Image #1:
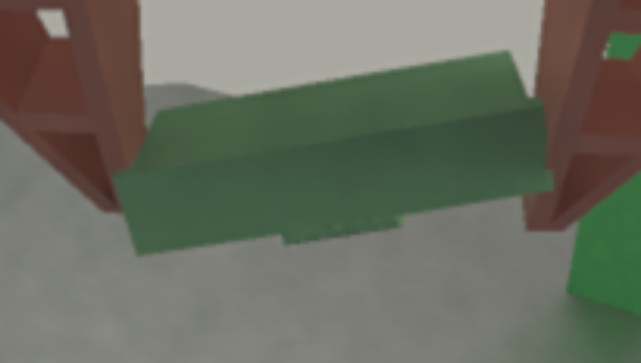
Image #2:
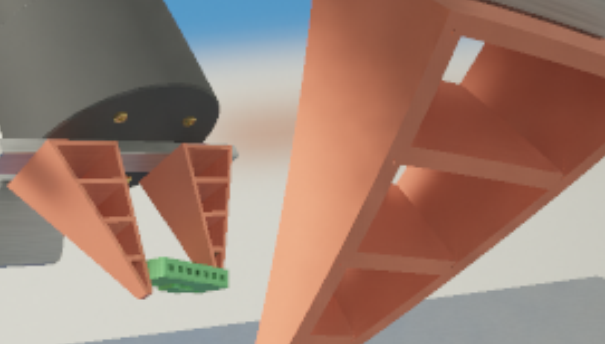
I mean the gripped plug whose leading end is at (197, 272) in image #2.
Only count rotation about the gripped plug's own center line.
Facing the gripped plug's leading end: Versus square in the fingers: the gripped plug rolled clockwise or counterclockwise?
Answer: Clockwise
